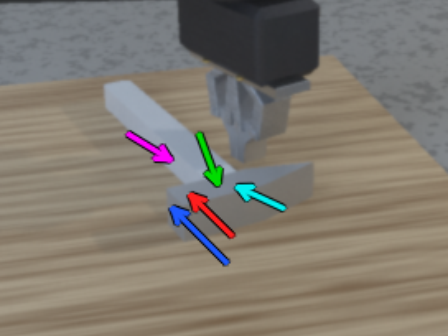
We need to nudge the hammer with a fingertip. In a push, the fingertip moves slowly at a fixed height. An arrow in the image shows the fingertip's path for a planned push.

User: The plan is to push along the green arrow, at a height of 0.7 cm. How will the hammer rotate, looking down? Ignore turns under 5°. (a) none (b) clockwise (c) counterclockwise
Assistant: c
